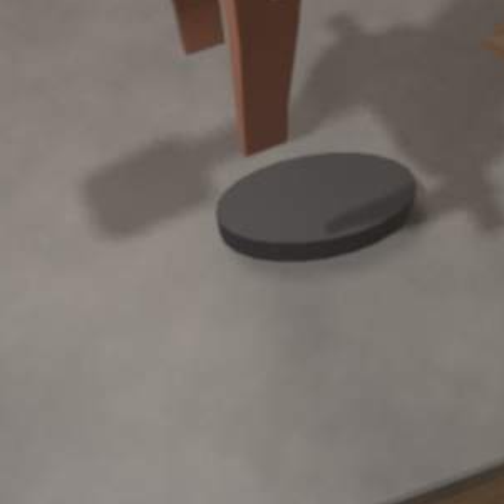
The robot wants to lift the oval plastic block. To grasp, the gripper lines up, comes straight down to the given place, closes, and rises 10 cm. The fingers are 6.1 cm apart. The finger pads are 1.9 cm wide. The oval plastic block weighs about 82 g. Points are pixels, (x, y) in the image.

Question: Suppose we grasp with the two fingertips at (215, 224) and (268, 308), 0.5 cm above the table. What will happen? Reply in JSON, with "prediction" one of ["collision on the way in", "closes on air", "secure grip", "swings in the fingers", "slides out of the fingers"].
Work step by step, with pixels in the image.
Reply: Way in: a finger hits the oval plastic block at (228, 203).
Answer: {"prediction": "collision on the way in"}
